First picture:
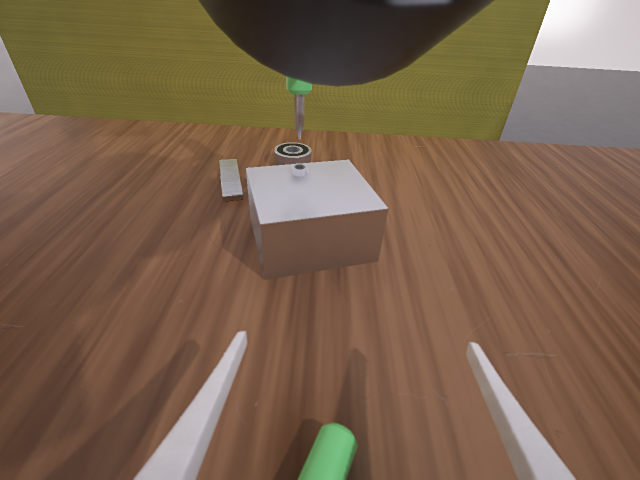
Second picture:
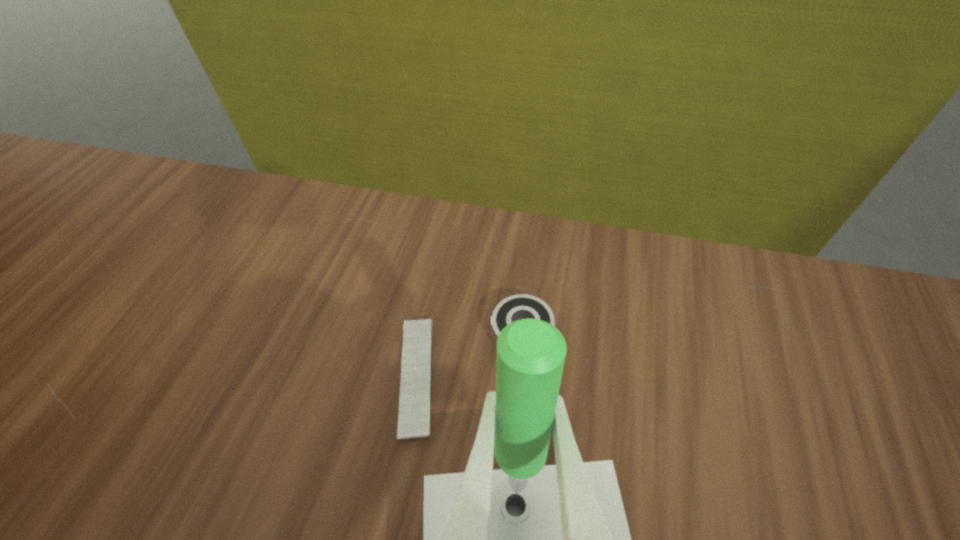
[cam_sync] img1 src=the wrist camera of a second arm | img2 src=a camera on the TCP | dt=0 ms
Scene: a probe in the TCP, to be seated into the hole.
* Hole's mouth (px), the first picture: (299, 166)
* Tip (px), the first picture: (299, 139)
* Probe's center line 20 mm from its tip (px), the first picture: (299, 101)
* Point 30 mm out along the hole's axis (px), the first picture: (300, 116)
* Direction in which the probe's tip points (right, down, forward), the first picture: [-0.03, 0.88, 0.48]
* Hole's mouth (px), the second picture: (515, 505)
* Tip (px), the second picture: (516, 493)
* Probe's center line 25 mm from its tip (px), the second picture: (520, 454)
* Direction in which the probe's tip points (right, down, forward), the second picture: [0.01, 0.74, 0.67]
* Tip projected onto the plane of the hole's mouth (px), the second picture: (515, 505)
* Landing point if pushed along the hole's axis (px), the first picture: (299, 166)

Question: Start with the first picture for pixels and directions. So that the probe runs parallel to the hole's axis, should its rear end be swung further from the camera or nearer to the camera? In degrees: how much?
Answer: 9 degrees nearer

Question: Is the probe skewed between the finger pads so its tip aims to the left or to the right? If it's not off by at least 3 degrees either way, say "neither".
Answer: neither

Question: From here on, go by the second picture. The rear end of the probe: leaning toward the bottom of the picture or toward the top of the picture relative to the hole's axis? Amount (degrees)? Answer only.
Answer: 9 degrees up

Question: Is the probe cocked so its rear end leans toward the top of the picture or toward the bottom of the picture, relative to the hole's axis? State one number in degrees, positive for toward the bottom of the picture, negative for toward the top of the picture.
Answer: -9
